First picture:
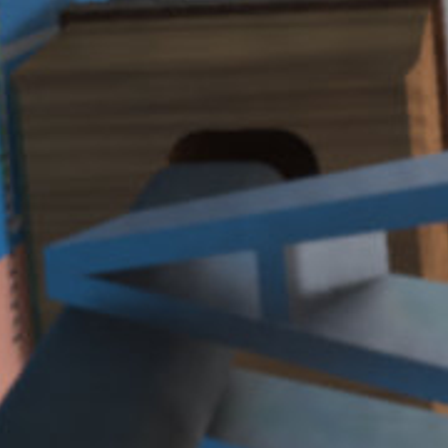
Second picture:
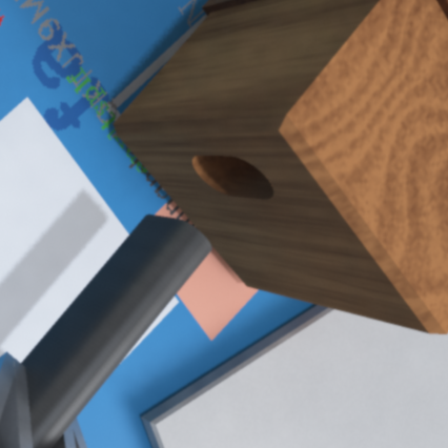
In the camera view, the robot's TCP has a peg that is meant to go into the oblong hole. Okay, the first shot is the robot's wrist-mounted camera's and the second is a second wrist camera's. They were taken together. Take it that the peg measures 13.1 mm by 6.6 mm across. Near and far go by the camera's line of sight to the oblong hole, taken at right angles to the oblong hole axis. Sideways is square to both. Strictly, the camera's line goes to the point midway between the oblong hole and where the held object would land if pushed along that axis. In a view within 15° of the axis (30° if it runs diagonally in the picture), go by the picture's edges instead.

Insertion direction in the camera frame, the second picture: [0.64, -0.74, 0.21]
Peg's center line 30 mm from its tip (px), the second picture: x=34, y=405
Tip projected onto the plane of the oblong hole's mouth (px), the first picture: x=234, y=165
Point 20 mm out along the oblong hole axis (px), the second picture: x=142, y=285
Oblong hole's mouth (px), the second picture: x=231, y=177
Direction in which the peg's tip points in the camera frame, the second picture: [0.65, -0.73, 0.21]
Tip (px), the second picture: x=177, y=232
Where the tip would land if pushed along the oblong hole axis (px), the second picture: x=225, y=173
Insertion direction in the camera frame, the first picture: [0.25, -0.08, 0.96]
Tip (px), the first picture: x=217, y=199
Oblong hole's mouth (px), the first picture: x=241, y=172
